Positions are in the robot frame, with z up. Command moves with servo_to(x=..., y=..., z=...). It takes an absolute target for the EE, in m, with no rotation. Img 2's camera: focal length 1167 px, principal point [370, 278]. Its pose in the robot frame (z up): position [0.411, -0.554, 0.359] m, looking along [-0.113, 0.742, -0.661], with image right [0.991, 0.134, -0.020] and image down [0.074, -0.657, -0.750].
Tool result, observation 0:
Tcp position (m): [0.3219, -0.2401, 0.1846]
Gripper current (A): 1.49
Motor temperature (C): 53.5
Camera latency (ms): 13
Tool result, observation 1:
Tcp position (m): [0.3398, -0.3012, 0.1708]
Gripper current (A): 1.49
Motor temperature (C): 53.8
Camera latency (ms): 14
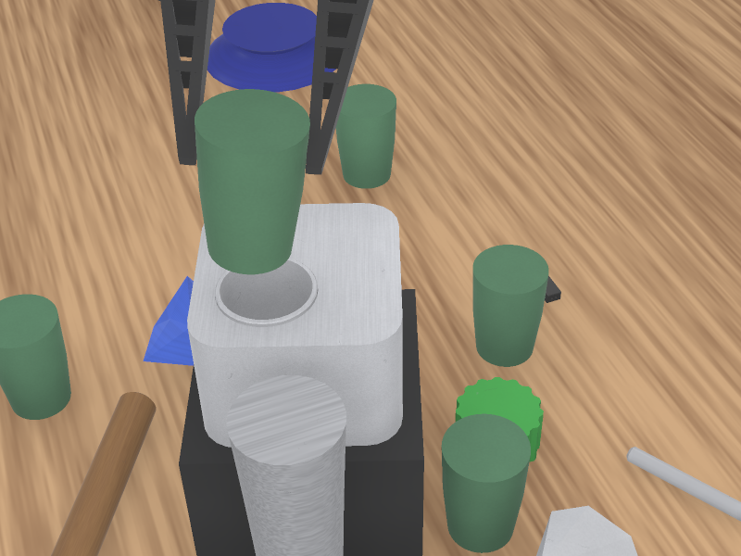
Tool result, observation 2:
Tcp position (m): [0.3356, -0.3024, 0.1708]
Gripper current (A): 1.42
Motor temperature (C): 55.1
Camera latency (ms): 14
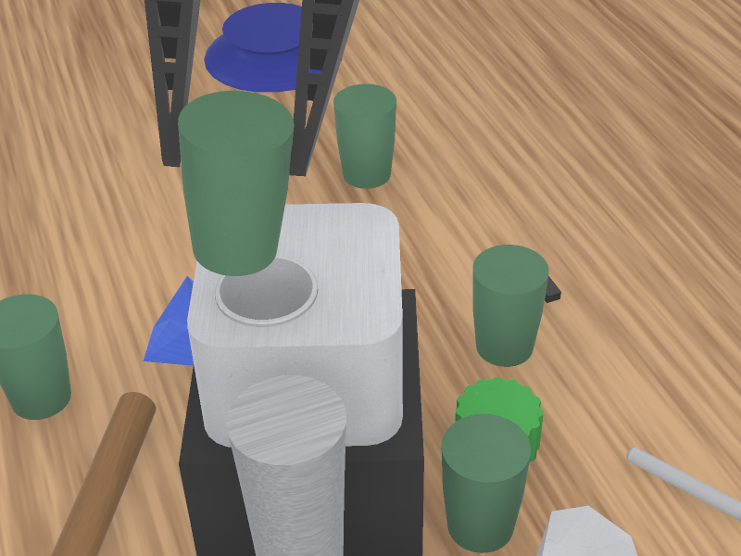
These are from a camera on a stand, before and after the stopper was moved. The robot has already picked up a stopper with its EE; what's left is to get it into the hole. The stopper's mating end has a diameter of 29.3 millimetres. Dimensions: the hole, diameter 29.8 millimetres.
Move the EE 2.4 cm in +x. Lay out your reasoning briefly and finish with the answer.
Now at [0.3356, -0.3024, 0.1708]
Move by [0.0240, 0.0000, 0.0000]
x: 0.3356 + 0.0240 = 0.3596
y: -0.3024 + 0.0000 = -0.3024
z: 0.1708 + 0.0000 = 0.1708
Final answer: servo_to(x=0.3596, y=-0.3024, z=0.1708)
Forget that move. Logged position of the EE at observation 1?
[0.3398, -0.3012, 0.1708]
